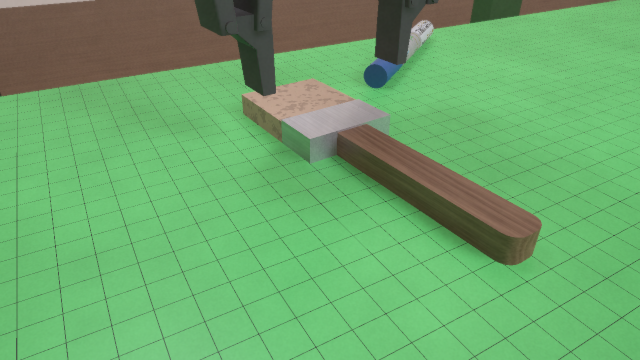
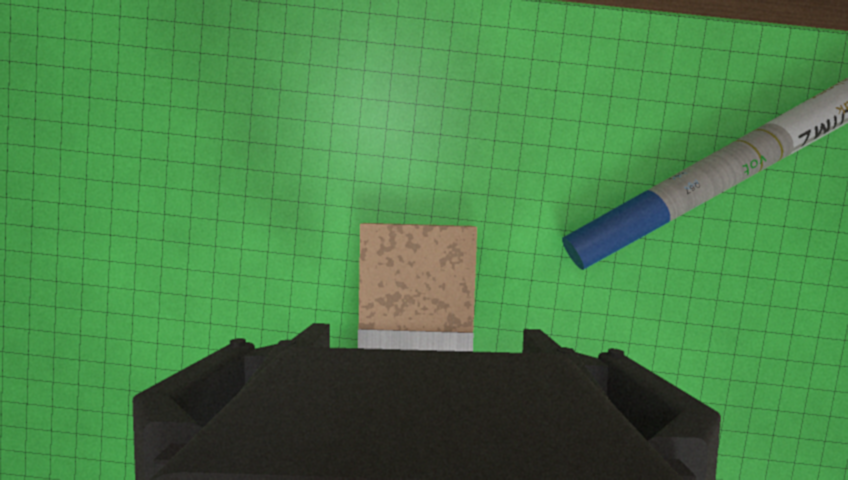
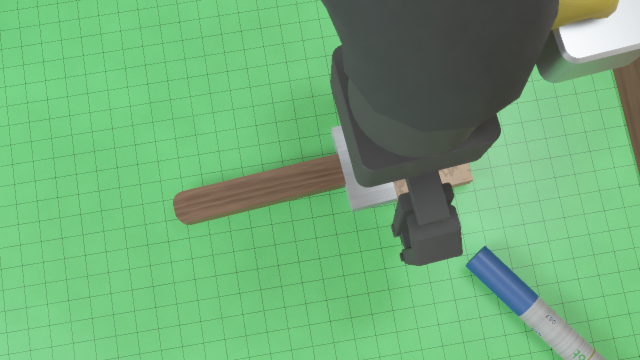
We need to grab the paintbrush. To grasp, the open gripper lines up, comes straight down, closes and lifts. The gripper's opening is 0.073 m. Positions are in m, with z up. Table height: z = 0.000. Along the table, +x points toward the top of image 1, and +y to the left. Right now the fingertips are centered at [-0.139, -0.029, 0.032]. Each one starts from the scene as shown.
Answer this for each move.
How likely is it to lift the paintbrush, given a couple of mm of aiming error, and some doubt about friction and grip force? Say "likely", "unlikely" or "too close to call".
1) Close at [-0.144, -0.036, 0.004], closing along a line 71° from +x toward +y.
unlikely
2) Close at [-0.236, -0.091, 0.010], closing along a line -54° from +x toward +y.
too close to call
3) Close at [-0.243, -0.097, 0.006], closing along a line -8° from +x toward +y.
unlikely
